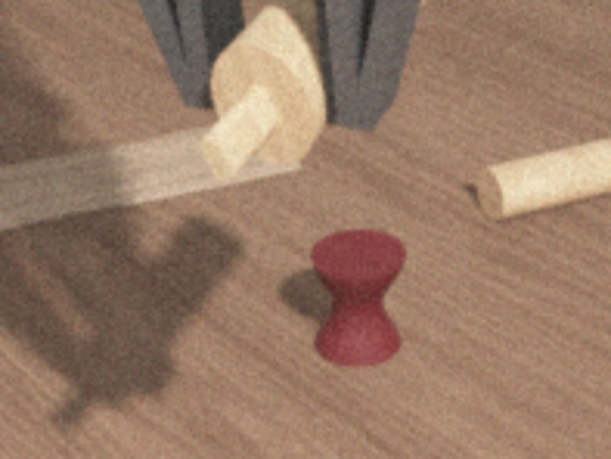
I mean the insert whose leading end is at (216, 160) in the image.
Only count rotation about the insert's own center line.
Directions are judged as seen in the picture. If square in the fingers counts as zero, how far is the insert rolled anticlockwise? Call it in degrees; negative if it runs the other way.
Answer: +21
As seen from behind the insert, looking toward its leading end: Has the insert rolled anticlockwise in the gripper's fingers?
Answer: No
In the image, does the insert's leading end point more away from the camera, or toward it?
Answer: Toward
